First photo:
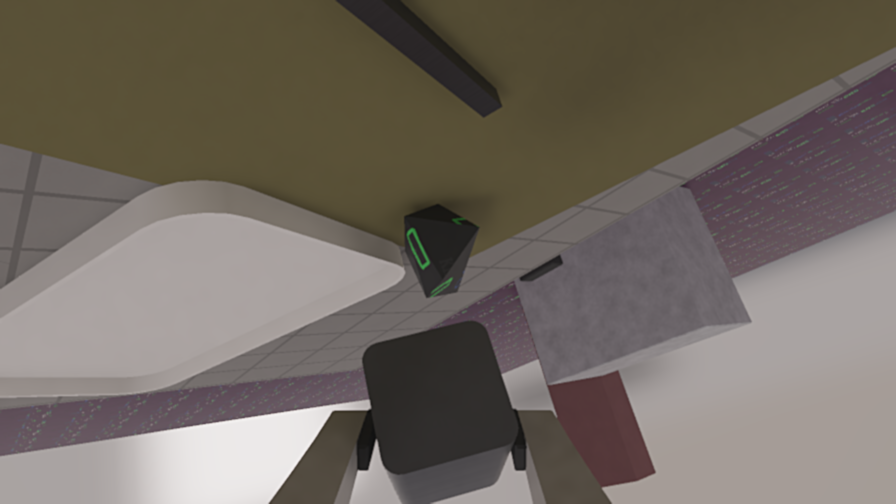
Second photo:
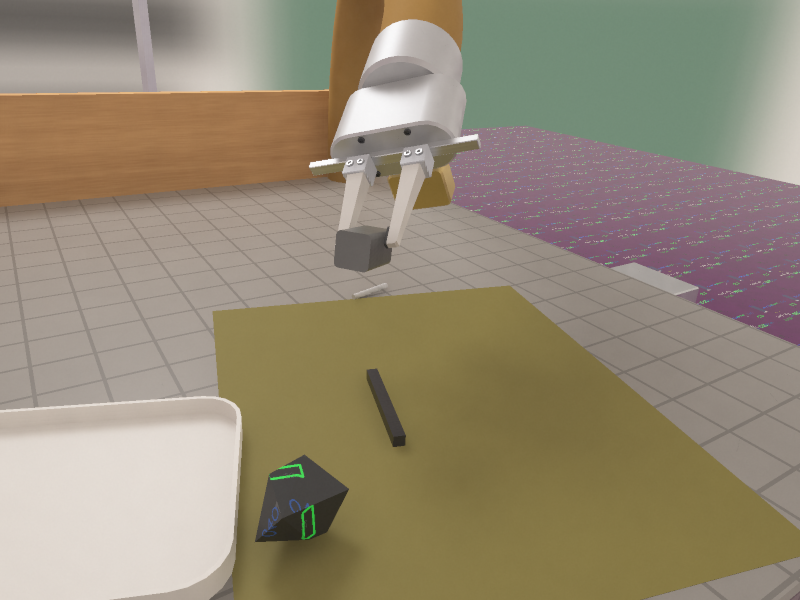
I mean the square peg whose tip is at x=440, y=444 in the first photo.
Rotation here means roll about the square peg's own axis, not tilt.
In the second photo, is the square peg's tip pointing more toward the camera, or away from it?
toward
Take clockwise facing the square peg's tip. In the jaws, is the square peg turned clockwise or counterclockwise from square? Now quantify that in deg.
clockwise, 15°
